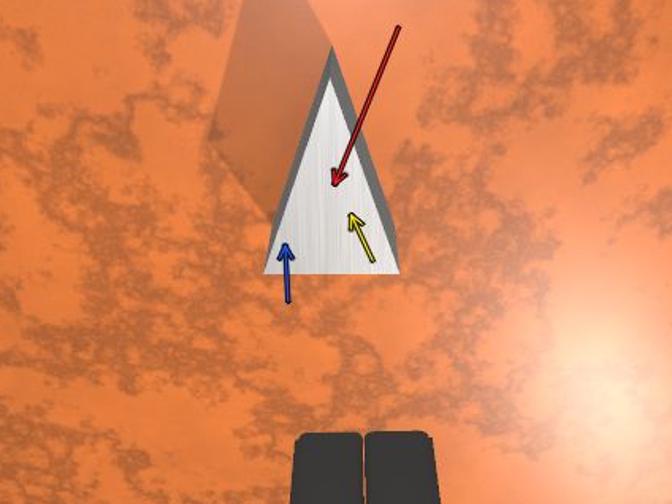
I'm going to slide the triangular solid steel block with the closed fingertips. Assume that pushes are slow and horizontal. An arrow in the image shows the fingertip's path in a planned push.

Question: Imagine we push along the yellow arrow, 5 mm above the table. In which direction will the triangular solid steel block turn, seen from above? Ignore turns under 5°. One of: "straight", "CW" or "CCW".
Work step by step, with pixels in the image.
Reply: The push goes from (372, 260) to (351, 215).
In the image, it goes mostly up.
The center of mass is at (332, 192). Projected to the push's height, it's at (332, 175).
The push's line passes through the center of mass.
Pushing up, through the center of mass, slides it with almost no turn.
Answer: straight
